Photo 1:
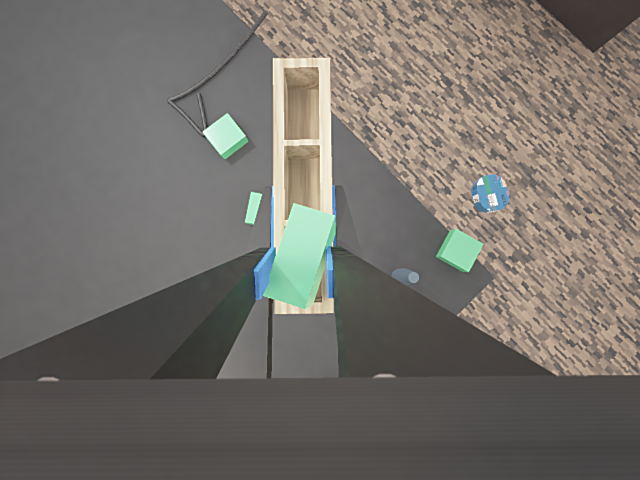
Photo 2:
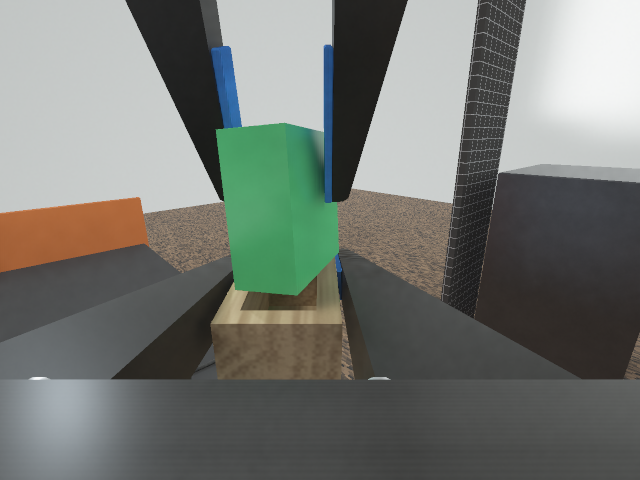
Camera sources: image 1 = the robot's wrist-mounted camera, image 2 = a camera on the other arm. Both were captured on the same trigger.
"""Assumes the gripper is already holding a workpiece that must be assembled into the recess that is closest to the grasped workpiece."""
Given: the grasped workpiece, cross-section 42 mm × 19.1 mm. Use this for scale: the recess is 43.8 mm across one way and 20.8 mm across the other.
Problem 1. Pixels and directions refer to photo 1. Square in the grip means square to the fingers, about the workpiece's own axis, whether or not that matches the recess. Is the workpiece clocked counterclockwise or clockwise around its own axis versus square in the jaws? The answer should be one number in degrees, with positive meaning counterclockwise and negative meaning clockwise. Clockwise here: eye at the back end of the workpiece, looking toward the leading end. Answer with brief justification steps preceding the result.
Across its leading end, its midline runs from [296, 300] to [319, 228]
Square in the fingers, that would run from [308, 302] to [307, 227]
So it's rolled about 18° clockwise
=> -18

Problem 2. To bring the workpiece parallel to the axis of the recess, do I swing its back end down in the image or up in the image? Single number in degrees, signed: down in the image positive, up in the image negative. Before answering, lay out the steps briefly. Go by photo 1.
Leading end at [308, 263]
30 mm back along its center line: [302, 258]
If it were straight, that would be at [305, 264]
The difference has a component of 6.7 px up in the image
At about 2.14 px/mm, that's 6.7 / 2.14 = 3.1 mm
Its back end leans asin(3.1 / 30) = 6° that way, so its leading end points down in the image
=> 6

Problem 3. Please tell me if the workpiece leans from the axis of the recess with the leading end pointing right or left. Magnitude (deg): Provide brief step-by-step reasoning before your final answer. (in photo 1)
Leading end at [308, 263]
30 mm back along its center line: [302, 258]
If it were straight, that would be at [305, 264]
The difference has a component of 3.3 px left
At about 2.13 px/mm, that's 3.3 / 2.13 = 1.5 mm
Its back end leans asin(1.5 / 30) = 3° that way, so its leading end points right
=> 3° right

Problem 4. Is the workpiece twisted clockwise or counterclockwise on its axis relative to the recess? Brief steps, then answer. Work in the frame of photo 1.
Across its leading end, its midline runs from [296, 300] to [319, 228]
Matched to the recess, that would run from [308, 302] to [308, 227]
So it's rolled about 18° clockwise
=> clockwise

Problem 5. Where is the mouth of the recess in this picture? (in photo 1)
[303, 263]

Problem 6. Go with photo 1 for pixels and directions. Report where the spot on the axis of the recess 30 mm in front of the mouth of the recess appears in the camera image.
[299, 264]

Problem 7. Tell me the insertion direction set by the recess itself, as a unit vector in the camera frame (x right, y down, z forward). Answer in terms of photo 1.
[0.00, 0.06, 1.00]

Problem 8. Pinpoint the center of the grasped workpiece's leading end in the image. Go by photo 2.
[294, 268]

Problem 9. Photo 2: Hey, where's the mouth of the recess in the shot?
[286, 275]

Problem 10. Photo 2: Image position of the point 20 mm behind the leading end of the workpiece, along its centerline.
[290, 208]

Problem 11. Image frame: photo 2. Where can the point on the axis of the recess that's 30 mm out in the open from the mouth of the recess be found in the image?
[282, 186]

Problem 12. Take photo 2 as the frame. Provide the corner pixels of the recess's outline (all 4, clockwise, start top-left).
[265, 251], [317, 251], [316, 310], [239, 310]

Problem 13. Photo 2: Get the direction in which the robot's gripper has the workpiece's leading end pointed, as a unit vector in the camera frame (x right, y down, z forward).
[0.05, 0.97, 0.23]

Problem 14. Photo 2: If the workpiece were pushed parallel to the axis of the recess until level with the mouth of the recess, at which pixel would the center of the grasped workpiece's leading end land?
[295, 275]

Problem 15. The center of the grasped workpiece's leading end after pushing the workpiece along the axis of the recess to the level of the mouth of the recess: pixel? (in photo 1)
[308, 263]

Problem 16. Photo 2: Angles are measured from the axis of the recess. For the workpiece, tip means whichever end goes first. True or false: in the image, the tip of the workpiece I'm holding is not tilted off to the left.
True

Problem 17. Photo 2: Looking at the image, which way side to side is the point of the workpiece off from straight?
Right
